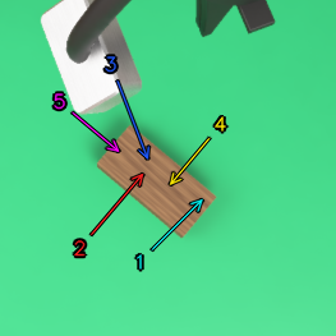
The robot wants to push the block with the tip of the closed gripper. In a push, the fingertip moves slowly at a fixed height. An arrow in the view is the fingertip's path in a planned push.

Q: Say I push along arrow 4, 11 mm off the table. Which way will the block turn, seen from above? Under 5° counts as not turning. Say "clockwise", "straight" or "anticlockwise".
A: clockwise
